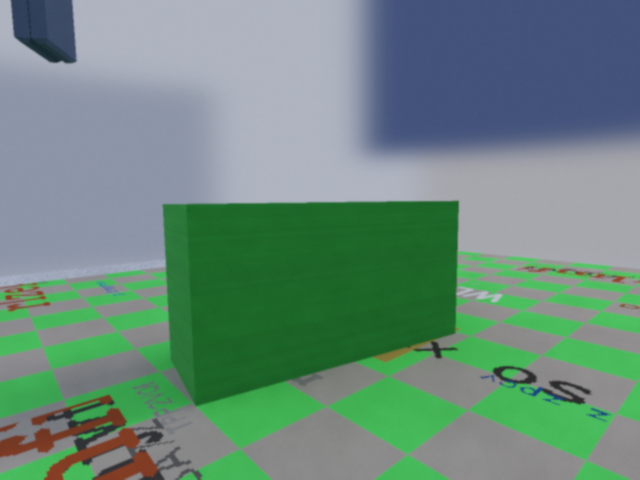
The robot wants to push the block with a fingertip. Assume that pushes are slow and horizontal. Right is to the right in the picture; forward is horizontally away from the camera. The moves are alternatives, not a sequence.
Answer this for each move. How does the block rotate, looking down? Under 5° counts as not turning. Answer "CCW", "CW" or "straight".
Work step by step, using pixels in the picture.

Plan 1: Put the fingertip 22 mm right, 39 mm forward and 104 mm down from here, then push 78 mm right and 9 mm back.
Center of mass: (323, 275)
Path: (178, 326) to (352, 331)
Looking along the push, its line passes 1 mm right of the center of mass.
The fingertip meets that side 52° from head-on, so it slides along it, and the force ends up right of the center of mass.
That turns it counterclockwise.
Answer: CCW

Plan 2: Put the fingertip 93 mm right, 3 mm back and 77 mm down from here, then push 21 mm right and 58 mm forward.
Center of mass: (323, 275)
Path: (339, 286) to (376, 259)
Looking along the push, its line passes 17 mm right of the center of mass.
Pushing on the right turns it counterclockwise.
Answer: CCW

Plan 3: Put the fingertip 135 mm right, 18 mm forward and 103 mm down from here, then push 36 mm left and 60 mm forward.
Center of mass: (323, 275)
Path: (442, 338) to (342, 300)
Looking along the push, its line passes 32 mm right of the center of mass.
Pushing on the right turns it counterclockwise.
Answer: CCW
